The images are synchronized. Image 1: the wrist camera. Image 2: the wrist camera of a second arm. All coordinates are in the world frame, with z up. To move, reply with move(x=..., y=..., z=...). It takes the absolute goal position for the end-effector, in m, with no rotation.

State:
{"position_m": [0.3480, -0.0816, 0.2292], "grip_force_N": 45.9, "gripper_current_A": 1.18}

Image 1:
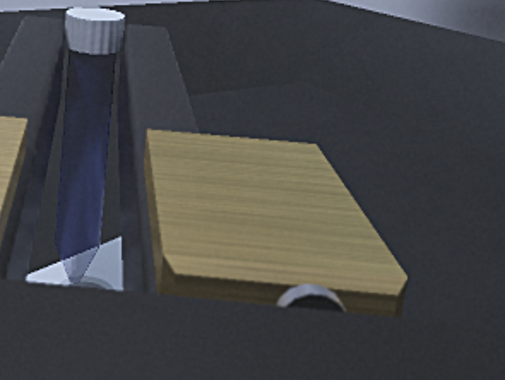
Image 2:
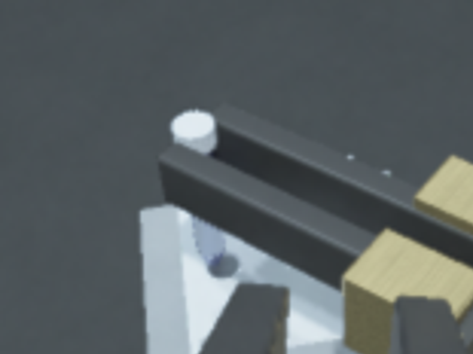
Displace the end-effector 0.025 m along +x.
move(x=0.3730, y=-0.0816, z=0.2292)
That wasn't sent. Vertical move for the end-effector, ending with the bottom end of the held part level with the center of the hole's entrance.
move(x=0.3480, y=-0.0816, z=0.2277)
